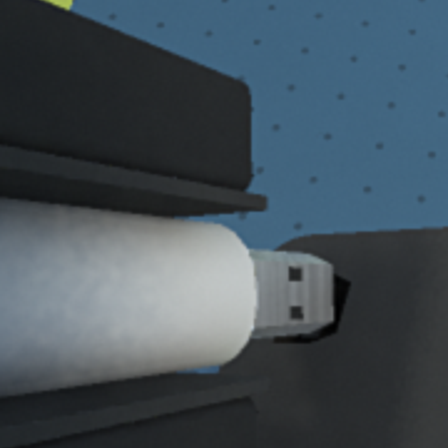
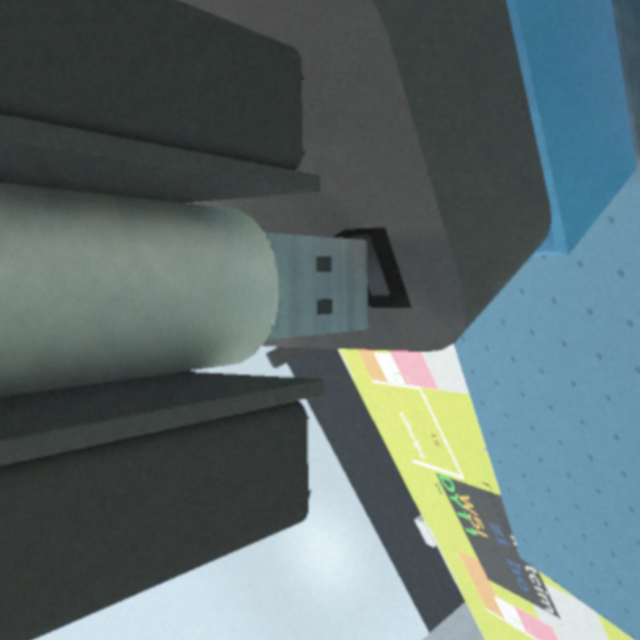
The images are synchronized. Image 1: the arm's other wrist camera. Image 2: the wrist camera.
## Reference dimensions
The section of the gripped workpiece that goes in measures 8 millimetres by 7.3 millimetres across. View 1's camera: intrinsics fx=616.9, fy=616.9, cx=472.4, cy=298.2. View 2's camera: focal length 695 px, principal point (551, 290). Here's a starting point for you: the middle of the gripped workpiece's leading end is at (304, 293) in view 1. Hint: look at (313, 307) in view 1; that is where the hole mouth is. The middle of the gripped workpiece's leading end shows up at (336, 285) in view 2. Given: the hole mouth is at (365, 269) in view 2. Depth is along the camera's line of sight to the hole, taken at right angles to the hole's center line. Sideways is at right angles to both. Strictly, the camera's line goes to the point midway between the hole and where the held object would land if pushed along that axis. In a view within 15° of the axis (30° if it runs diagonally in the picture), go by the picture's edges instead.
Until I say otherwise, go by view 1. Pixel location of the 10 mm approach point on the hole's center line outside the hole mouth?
(253, 260)
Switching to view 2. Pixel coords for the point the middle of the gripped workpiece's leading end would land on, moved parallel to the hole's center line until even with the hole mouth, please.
(356, 269)
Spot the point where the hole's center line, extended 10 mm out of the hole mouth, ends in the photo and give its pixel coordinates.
(296, 323)
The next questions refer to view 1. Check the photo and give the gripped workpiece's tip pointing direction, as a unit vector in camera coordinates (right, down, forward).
[0.40, -0.02, 0.91]
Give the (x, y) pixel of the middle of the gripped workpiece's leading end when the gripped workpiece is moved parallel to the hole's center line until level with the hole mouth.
(322, 306)
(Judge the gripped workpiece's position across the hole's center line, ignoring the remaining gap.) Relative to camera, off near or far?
Near
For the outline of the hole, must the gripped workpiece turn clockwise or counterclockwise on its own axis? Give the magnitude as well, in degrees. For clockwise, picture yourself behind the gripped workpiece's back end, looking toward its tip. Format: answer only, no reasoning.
0.0 degrees
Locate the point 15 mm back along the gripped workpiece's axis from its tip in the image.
(181, 294)
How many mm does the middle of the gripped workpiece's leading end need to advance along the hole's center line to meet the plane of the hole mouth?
3.2 mm
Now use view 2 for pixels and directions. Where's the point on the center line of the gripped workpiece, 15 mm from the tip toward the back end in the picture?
(194, 287)
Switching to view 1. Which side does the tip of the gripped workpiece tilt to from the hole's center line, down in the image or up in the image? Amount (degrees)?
23.9 degrees up
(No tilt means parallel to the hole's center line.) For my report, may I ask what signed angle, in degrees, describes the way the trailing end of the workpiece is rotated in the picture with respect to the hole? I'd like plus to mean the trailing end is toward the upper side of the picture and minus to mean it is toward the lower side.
-23.9°
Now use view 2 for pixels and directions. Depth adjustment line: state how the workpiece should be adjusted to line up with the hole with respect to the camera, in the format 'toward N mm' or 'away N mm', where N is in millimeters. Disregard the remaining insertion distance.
toward 0.9 mm
